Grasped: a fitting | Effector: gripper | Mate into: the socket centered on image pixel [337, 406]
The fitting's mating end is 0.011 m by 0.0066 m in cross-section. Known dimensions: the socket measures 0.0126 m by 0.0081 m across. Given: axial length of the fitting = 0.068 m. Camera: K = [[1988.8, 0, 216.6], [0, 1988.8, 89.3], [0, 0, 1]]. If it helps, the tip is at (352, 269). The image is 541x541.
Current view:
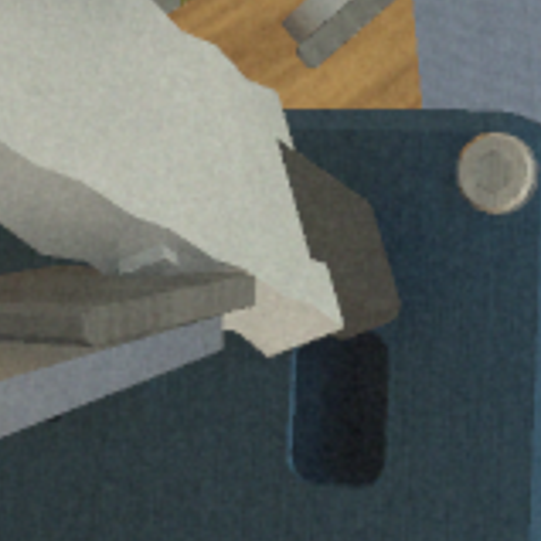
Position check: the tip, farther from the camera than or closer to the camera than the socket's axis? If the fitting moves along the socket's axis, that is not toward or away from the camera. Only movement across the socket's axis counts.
closer
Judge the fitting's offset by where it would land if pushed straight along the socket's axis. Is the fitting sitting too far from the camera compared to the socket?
No
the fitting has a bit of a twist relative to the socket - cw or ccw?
ccw
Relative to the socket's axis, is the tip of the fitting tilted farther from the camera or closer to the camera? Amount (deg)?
closer, 1 degree
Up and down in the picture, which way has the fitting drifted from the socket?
Up
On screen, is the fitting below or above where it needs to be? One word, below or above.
above
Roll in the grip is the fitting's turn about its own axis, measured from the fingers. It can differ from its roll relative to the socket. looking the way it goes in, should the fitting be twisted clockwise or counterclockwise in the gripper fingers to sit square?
clockwise
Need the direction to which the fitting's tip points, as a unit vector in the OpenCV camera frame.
[0.41, 0.29, 0.86]
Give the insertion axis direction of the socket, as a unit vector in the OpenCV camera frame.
[0.42, 0.13, 0.90]
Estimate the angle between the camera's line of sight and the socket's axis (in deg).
21 degrees
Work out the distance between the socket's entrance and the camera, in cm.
16.7 cm
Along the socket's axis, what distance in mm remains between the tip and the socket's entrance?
1.4 mm
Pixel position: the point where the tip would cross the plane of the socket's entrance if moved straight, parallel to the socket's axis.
(358, 270)
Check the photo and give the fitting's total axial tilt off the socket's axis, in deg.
10 degrees
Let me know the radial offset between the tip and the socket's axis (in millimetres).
11.4 mm
